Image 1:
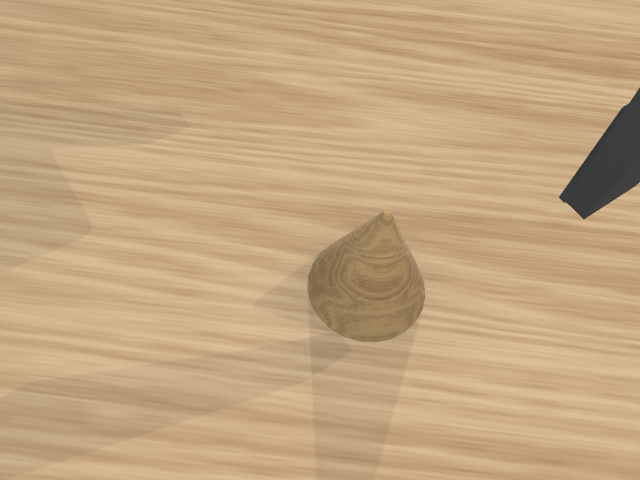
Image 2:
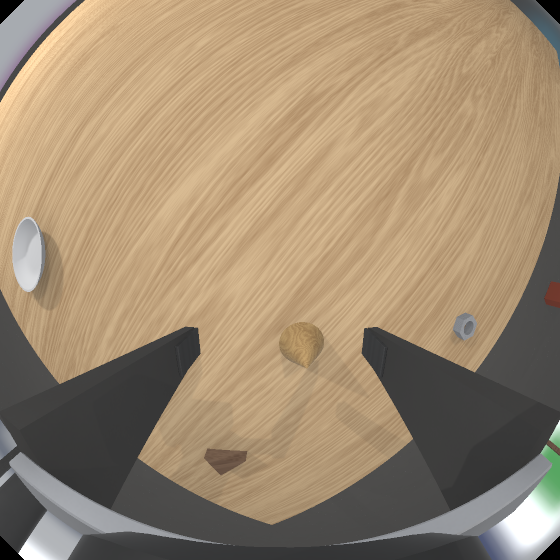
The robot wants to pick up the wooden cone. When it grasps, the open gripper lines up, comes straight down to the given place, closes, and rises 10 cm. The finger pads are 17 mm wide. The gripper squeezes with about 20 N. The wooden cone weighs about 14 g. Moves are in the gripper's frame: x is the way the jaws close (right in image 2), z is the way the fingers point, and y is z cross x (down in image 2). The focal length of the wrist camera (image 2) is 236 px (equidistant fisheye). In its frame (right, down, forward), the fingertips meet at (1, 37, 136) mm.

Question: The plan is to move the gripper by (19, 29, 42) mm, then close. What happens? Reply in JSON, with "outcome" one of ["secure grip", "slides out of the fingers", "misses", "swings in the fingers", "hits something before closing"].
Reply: {"outcome": "secure grip"}
